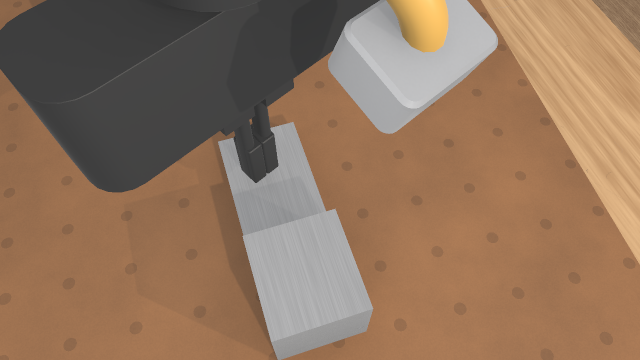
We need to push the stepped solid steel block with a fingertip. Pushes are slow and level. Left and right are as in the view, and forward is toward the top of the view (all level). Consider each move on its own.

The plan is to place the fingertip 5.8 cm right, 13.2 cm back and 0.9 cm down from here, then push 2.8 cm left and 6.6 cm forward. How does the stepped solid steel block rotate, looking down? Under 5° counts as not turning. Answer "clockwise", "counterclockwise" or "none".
none

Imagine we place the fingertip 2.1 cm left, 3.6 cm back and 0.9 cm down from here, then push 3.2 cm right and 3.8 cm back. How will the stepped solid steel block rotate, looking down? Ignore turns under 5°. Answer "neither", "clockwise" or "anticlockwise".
anticlockwise

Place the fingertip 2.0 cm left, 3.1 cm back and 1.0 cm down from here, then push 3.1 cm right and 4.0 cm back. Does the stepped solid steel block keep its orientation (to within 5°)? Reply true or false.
false

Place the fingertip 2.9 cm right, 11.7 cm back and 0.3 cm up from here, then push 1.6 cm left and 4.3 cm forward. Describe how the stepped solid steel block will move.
It slides, and turns clockwise by about 10° (seen from above).

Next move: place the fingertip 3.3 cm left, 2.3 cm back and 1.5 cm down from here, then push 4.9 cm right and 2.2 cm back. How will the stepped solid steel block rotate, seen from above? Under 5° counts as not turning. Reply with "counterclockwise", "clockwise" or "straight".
clockwise

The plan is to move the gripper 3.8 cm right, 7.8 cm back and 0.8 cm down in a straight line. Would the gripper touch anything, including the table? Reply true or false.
true

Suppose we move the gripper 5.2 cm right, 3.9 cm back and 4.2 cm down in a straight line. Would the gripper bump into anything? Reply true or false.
true

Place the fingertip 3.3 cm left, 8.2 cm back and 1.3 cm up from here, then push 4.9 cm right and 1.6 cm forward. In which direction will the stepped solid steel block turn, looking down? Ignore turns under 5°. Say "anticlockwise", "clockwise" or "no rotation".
anticlockwise

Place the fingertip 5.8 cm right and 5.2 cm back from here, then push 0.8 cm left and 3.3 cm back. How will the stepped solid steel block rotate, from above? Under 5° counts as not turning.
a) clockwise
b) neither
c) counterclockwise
a

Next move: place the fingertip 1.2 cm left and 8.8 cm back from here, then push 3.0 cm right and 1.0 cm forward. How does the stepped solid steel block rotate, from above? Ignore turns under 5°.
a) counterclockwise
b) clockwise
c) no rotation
a
